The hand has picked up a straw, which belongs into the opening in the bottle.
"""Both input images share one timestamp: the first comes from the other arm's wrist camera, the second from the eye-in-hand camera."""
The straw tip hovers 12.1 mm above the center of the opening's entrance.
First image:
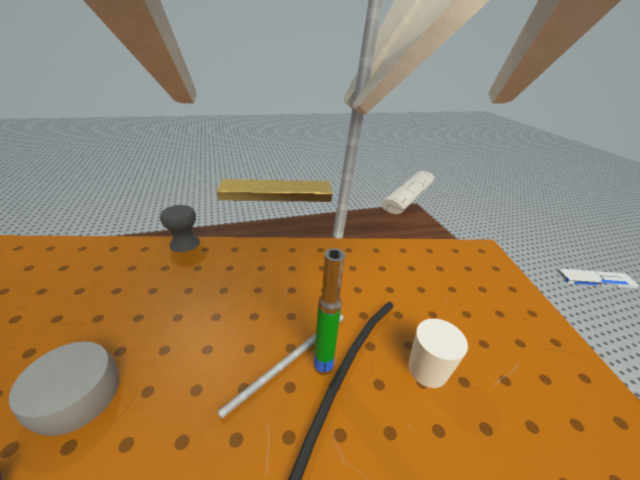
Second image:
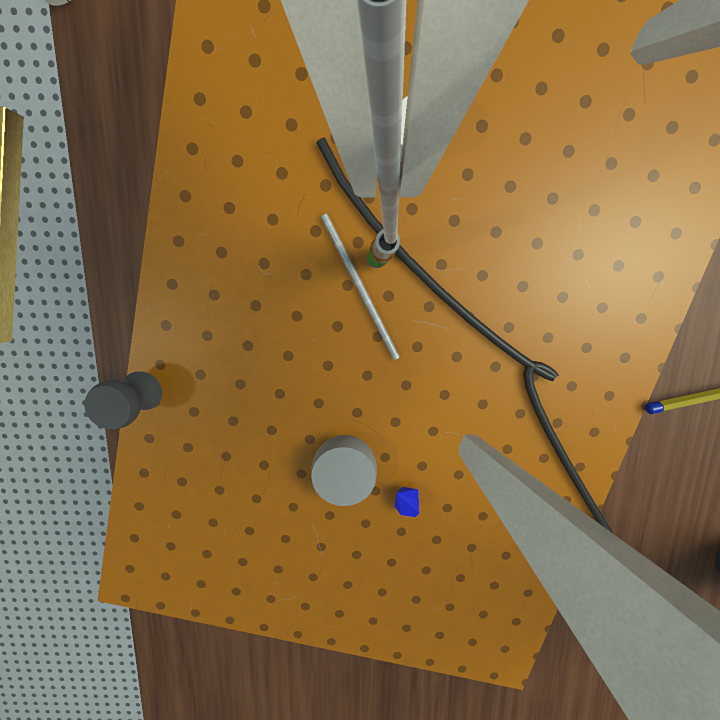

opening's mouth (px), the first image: [334, 254]
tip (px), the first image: [337, 235]
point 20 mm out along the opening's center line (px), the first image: [338, 222]
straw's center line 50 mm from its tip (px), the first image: [354, 133]
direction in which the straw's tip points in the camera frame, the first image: [-0.12, 0.87, 0.47]
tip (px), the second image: [390, 237]
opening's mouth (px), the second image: [387, 241]
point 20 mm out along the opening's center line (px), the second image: [391, 235]
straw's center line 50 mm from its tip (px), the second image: [389, 195]
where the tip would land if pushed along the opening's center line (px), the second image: [388, 240]
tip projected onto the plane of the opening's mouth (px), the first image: [335, 254]

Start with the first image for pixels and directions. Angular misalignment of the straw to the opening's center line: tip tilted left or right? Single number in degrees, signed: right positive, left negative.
-3

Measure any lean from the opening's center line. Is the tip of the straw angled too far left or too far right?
Too far left

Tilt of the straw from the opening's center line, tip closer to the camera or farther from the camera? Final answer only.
closer

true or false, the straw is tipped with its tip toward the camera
true

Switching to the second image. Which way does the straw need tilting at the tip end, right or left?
Left
